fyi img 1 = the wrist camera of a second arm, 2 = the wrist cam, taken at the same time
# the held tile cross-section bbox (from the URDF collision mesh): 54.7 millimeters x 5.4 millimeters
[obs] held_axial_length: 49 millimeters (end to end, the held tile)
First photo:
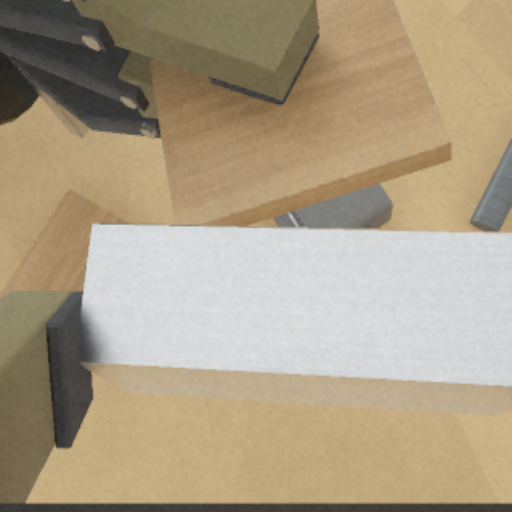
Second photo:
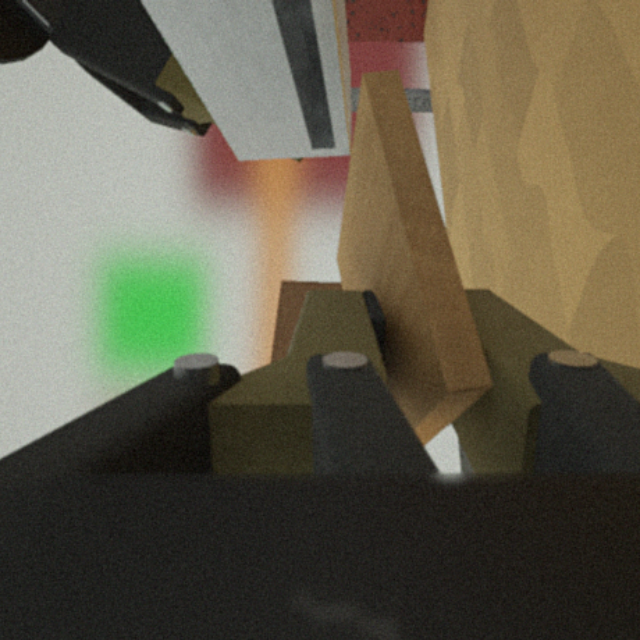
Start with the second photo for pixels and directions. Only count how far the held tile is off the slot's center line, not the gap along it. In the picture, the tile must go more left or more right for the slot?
More left
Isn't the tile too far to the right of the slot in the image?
Yes
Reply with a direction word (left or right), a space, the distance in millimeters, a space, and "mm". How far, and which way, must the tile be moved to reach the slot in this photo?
left 9 mm
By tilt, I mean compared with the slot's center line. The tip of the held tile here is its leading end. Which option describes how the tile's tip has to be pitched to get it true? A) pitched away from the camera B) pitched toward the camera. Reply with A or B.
B
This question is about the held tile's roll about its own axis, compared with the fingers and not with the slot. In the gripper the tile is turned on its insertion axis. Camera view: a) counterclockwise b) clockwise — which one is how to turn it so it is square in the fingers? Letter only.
a
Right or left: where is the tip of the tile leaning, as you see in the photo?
left
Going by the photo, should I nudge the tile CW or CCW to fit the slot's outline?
Nudge it 10° CCW.
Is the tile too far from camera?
No
